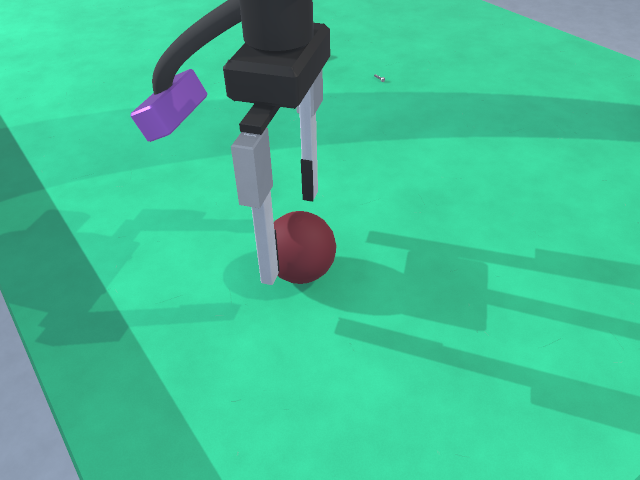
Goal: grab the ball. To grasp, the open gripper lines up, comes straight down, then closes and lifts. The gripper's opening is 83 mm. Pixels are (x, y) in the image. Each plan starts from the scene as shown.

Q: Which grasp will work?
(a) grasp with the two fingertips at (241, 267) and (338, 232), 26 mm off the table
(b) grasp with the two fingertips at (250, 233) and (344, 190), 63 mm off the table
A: (a)

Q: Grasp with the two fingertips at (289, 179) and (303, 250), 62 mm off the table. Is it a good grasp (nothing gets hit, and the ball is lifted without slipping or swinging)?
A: No.

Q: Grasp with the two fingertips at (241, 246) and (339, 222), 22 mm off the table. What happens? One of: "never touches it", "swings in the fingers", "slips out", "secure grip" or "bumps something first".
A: slips out

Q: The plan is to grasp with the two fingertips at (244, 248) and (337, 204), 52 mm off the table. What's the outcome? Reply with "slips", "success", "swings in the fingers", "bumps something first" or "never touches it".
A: slips

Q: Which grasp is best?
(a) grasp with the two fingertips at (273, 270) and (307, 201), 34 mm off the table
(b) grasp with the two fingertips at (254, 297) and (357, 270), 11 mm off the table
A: (a)
